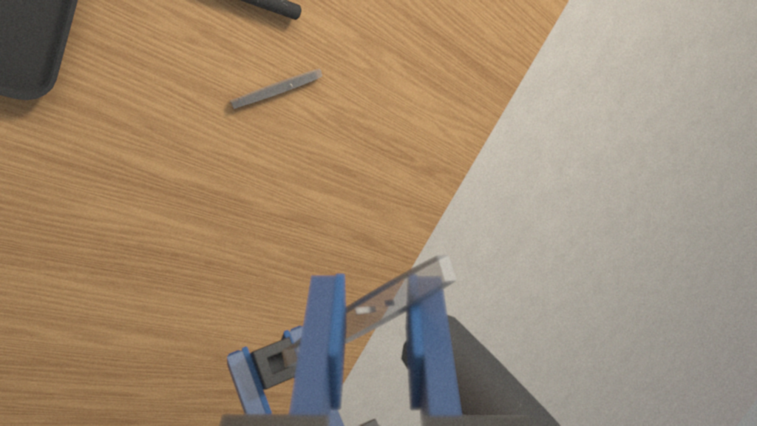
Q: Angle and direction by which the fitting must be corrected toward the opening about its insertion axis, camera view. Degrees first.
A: 12° counterclockwise
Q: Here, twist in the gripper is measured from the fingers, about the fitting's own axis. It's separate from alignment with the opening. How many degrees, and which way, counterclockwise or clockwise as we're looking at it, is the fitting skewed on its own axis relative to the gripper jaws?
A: 18 degrees counterclockwise
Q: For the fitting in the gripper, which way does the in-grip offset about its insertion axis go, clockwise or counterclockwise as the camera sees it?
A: counterclockwise
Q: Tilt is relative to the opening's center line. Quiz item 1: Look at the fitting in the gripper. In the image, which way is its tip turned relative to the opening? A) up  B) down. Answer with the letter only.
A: B
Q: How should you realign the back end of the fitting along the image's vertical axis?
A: Tilt it down
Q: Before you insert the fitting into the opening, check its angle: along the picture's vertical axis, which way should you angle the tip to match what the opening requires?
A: Up
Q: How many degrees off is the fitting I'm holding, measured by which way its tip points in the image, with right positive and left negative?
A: -17°
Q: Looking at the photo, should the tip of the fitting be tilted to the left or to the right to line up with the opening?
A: To the right.
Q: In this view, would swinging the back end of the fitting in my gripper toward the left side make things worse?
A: No
